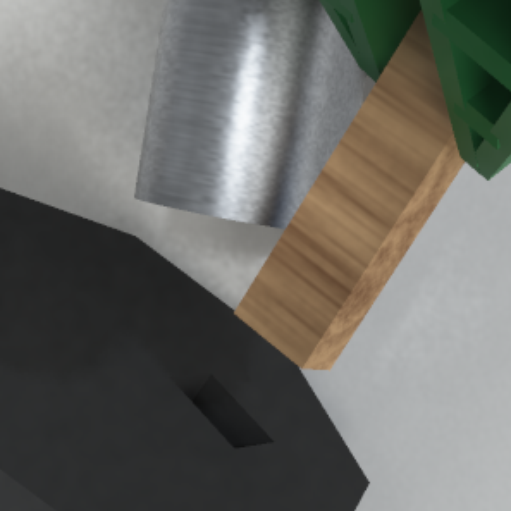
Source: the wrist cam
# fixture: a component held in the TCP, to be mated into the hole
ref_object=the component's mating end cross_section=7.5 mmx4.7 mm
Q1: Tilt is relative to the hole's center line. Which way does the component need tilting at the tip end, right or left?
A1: Left

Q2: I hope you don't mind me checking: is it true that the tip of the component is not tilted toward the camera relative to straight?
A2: No

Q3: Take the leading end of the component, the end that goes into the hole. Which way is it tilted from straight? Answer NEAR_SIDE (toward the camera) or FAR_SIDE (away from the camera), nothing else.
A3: NEAR_SIDE

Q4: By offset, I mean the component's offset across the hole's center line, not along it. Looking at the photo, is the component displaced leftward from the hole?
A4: No

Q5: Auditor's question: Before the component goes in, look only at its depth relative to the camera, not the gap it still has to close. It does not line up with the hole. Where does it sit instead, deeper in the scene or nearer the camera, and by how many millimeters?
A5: Nearer the camera, 2 mm
